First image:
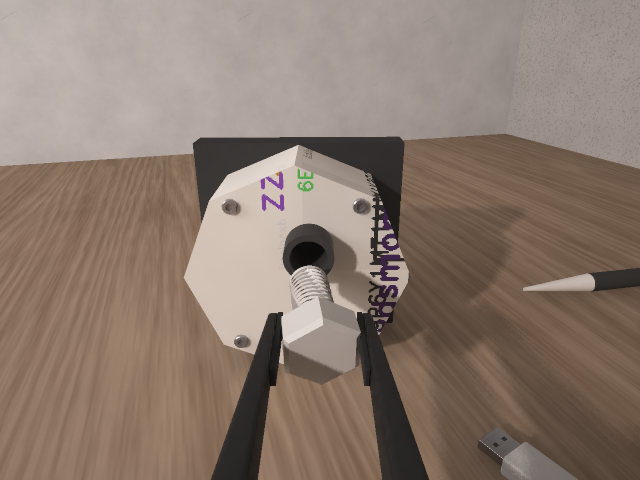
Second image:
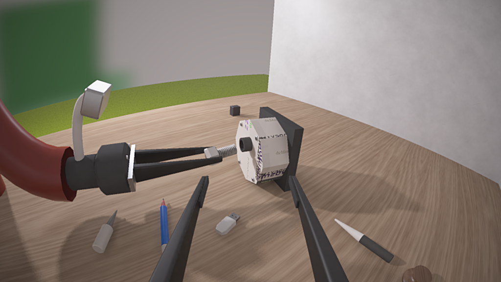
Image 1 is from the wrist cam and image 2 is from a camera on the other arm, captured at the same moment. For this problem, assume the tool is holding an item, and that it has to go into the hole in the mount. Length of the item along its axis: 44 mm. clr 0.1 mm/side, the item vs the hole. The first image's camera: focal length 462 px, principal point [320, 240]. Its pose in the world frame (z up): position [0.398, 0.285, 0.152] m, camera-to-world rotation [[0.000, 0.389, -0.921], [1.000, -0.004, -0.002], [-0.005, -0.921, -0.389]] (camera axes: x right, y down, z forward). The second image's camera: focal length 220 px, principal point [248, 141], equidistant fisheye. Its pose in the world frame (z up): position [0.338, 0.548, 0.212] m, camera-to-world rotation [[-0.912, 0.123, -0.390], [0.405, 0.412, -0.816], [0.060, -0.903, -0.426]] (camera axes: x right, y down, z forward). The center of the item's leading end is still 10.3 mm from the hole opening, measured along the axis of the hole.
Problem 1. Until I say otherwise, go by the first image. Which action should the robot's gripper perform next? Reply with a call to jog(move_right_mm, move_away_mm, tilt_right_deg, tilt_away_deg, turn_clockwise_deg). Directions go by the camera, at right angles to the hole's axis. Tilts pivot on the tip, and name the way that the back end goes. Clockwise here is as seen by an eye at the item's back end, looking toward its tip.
jog(-0.5, -5.2, -8, -5, 0)
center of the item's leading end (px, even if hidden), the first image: [308, 281]
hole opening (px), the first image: [308, 258]
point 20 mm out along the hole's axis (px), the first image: [307, 281]
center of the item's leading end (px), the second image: [235, 149]
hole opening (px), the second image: [241, 145]
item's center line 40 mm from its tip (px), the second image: [210, 156]
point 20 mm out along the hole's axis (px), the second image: [228, 146]
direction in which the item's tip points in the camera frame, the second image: [0.86, -0.26, 0.45]
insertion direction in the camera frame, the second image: [0.91, -0.12, 0.39]
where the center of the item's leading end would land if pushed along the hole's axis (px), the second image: [241, 148]
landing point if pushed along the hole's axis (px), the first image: [309, 269]
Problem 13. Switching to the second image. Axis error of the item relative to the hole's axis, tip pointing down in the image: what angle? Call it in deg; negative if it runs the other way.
-8
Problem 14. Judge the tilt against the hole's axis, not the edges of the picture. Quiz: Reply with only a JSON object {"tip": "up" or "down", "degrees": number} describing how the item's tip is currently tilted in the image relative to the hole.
{"tip": "up", "degrees": 8}
